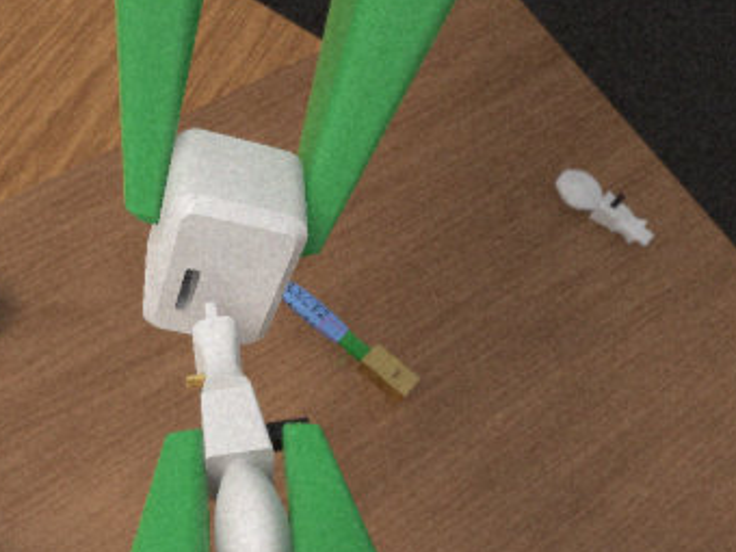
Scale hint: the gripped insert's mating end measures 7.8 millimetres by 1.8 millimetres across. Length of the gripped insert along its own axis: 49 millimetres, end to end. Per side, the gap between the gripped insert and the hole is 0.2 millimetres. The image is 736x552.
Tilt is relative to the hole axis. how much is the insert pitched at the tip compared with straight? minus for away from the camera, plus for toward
+2°

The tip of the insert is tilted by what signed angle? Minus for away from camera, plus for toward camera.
+2°

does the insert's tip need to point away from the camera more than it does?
yes

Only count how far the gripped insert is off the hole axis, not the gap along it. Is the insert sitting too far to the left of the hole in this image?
No

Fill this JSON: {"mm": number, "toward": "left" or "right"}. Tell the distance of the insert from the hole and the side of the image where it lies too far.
{"mm": 3.7, "toward": "right"}

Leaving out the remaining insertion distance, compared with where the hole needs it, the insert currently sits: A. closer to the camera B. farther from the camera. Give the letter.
B

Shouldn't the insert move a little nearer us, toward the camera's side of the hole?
Yes

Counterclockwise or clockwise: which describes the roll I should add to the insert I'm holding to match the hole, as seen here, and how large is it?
Clockwise, 18°.

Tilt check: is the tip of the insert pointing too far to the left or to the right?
left

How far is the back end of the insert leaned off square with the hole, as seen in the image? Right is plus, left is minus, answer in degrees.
9°
